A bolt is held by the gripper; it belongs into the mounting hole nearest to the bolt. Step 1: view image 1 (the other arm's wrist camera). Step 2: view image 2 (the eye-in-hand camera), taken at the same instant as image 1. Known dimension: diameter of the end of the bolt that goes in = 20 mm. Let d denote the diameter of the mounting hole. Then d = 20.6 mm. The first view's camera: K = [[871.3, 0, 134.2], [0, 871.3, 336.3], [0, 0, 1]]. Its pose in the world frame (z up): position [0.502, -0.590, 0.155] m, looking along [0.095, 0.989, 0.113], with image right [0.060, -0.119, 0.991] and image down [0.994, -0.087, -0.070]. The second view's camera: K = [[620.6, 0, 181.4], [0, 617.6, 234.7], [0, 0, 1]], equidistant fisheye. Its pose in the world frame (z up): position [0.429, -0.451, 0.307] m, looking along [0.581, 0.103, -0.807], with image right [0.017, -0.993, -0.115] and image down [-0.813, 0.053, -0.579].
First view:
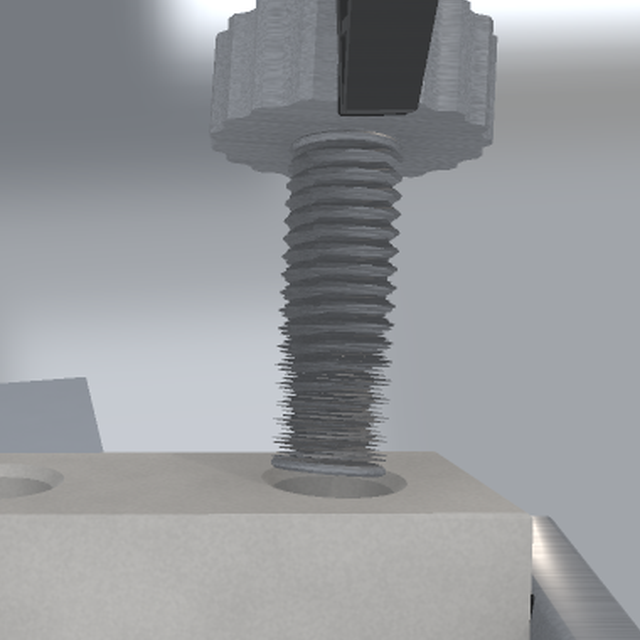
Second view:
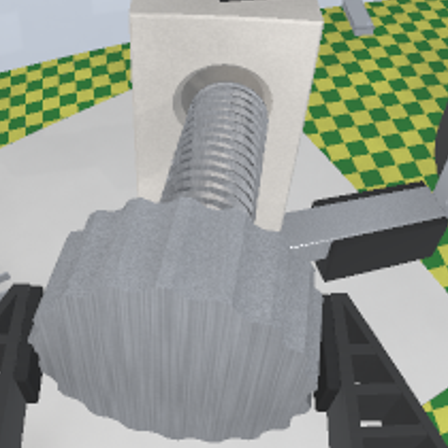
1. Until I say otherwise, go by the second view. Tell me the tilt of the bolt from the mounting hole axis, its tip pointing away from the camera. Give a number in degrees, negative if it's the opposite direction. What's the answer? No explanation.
5
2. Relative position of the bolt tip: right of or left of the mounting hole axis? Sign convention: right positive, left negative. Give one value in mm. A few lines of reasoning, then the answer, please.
Tip at [229, 113], mounting hole at [222, 104]
Gap along the axis ≈ 1.8 mm
Pushed straight in, it lands at [228, 108]
Its miss has a component of 6.1 px right
Scale that way ≈ 4.06 px/mm
Offset = 6.1 / 4.06 = 1.5 mm
Answer: 1.5
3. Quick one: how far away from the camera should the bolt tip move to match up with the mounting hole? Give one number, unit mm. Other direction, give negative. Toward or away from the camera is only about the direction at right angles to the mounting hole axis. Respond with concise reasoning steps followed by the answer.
The second view: tip at [229, 113], mounting hole at [222, 104]
The first view: tip at [327, 471], mounting hole at [332, 478]
Let g be the gap along the axis, d the offset away from the second view's camera, and s the offset to the right in the second view
s ≈ 1.5 mm
In the second view it looks 2.2 mm out along the axis: 0.63 g + 0.77 d - 0.01 s = 2.2
In the first view it looks 1.3 mm out along the axis: 0.97 g - 0.07 d - 0.23 s = 1.3
Solving: g = 1.8 mm, d = 1.4 mm
Answer: -1.4
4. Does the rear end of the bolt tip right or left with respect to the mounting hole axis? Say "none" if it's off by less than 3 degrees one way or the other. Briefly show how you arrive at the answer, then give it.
Tip at [229, 113]
50 mm back along its center line: [194, 266]
If it were straight, that would be at [236, 282]
The difference has a component of 40.4 px left
At about 5.28 px/mm, that's 40.4 / 5.28 = 7.7 mm
Its rear end leans asin(7.7 / 50) = 9° that way, so its tip points right
Answer: Left
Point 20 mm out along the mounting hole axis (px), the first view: [334, 364]
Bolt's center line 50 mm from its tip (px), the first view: [343, 184]
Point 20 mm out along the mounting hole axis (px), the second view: [224, 161]
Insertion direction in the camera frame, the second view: [0.02, -0.78, 0.62]
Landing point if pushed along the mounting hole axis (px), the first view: [327, 481]
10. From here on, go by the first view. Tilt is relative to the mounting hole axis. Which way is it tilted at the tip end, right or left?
left
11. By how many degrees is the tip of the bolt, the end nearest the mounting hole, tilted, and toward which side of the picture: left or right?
2° to the left
